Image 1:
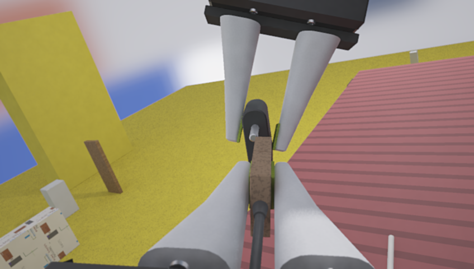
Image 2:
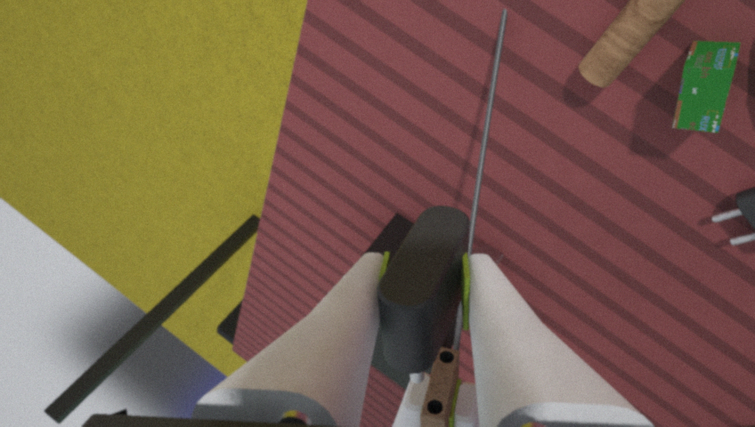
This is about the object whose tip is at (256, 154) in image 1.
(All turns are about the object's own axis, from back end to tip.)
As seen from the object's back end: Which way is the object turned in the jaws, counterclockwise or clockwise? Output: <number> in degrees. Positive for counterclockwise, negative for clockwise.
-19
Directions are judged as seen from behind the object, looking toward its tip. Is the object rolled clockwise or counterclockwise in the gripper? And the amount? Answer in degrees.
clockwise, 19°
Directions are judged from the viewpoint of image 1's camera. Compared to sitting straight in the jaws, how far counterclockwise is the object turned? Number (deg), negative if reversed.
19
